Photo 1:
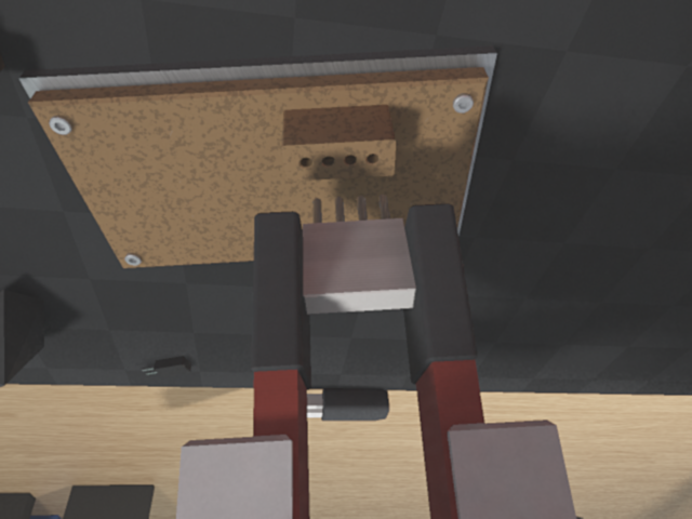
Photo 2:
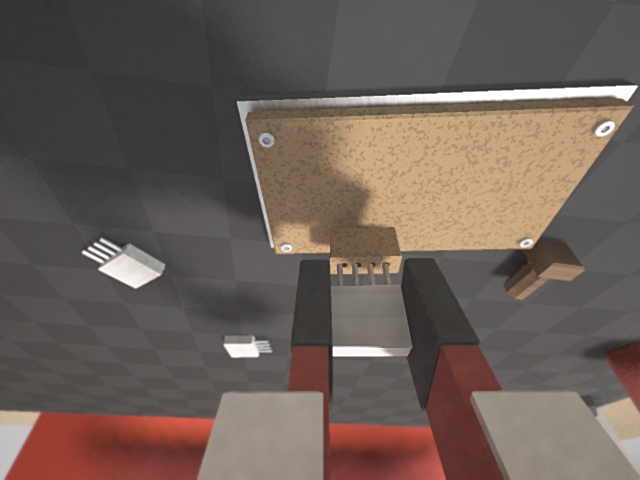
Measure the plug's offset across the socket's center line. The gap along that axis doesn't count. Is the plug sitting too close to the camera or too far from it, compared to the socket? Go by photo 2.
Too close

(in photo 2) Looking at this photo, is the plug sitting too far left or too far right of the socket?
It's sitting too far left.

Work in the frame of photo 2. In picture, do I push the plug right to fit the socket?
Yes

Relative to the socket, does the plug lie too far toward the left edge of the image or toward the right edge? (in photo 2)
It lies too far toward the left edge.
